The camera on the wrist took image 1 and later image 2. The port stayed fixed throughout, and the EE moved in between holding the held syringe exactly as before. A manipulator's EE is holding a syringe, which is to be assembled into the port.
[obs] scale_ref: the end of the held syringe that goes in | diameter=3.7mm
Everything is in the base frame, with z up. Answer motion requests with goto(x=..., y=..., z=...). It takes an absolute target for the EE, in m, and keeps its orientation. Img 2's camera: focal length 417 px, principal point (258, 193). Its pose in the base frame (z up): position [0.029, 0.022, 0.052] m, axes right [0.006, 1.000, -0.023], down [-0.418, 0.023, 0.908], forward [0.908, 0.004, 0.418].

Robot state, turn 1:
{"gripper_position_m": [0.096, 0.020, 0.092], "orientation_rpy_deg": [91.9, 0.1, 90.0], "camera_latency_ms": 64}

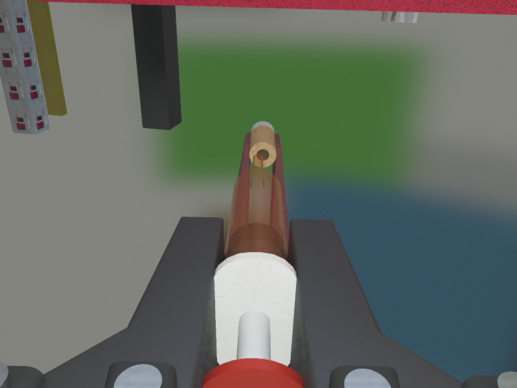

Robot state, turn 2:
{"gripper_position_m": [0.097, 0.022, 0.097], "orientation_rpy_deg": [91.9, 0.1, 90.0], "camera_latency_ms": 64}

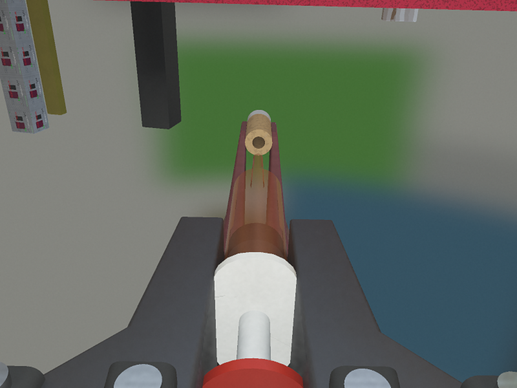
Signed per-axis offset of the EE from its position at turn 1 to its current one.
[0.001, 0.002, 0.005]

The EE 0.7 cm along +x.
goto(x=0.104, y=0.022, z=0.097)
